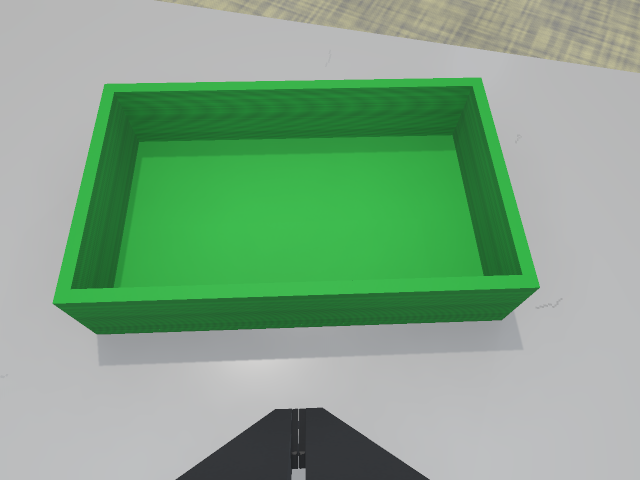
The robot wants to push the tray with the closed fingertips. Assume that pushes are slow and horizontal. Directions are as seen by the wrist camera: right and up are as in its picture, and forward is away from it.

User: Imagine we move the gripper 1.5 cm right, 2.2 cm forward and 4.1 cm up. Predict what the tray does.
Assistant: It slides, and turns counterclockwise by about 10° (seen from above).

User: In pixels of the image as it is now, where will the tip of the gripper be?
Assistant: [347, 261]

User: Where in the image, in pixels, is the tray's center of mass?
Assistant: [299, 206]

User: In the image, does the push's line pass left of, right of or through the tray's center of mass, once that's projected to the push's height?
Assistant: Right of it
